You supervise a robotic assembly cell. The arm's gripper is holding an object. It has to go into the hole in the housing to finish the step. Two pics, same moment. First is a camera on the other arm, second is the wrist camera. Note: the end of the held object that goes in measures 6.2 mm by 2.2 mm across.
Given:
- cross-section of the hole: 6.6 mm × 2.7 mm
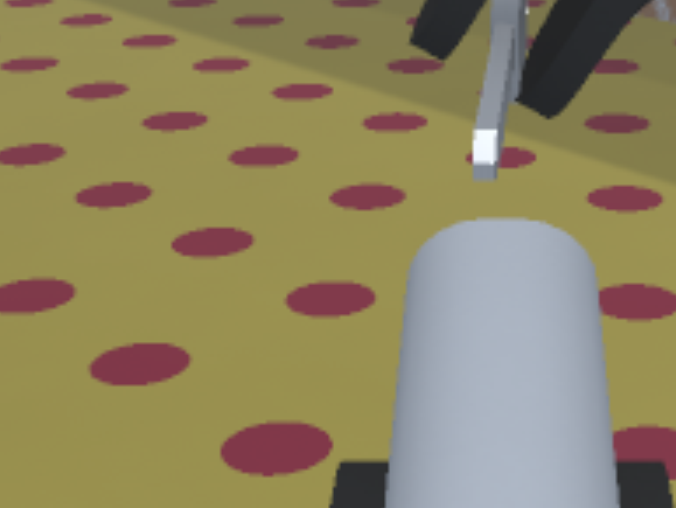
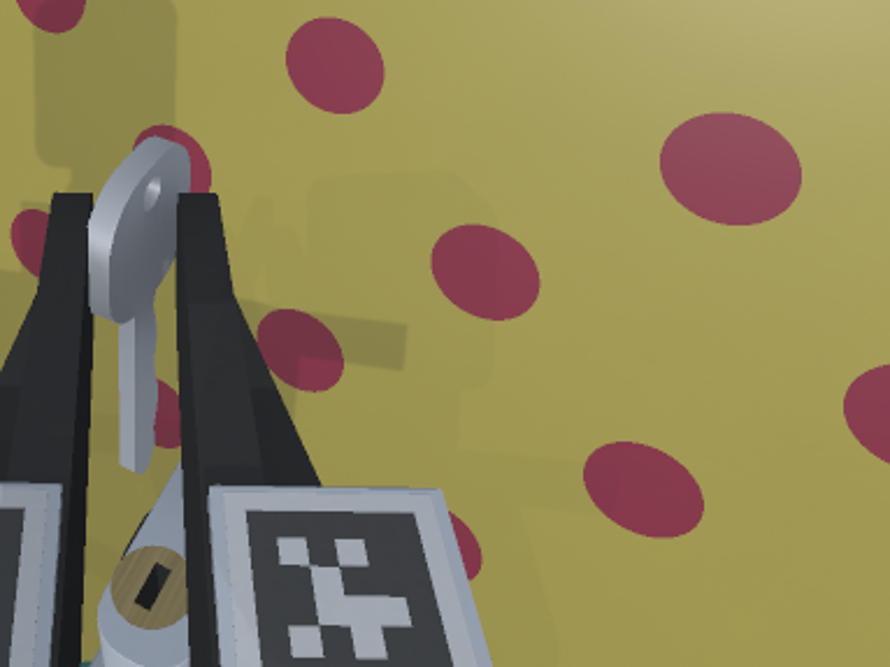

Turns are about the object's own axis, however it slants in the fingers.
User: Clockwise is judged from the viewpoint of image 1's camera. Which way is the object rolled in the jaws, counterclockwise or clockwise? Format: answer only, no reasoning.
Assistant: counterclockwise
